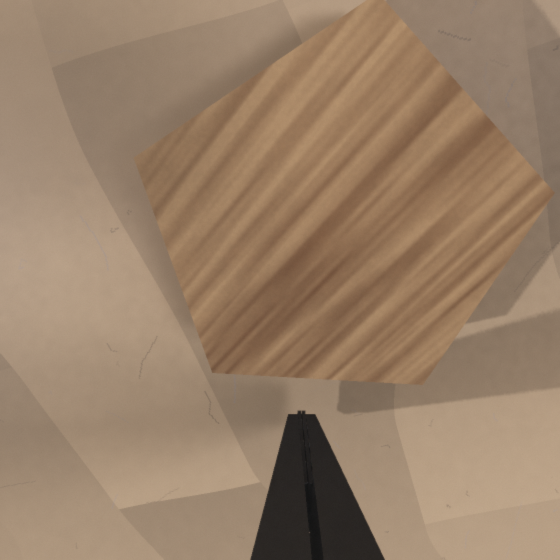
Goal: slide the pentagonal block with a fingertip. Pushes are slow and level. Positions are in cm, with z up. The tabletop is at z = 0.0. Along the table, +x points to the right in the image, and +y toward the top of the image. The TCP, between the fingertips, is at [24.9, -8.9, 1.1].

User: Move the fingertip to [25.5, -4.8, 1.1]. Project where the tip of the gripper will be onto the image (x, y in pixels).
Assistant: [325, 305]

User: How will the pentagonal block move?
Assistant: It slides along with almost no turn.

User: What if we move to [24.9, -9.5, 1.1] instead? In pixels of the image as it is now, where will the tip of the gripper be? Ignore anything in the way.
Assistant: [299, 447]

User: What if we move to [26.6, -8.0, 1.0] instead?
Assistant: [358, 402]

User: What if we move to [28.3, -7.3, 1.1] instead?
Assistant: [426, 384]

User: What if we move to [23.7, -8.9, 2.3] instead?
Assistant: [259, 465]
